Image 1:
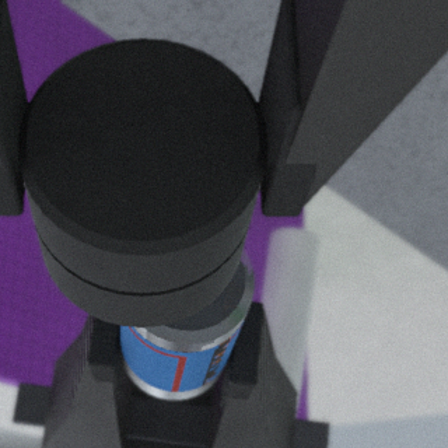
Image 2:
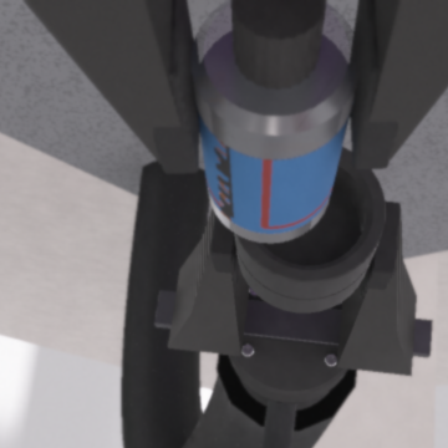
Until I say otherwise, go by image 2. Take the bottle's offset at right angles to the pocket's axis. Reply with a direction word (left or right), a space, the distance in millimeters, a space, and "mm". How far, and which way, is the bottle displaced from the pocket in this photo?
left 9 mm
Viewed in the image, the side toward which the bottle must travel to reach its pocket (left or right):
Right
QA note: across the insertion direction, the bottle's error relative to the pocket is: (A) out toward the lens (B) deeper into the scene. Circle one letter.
A
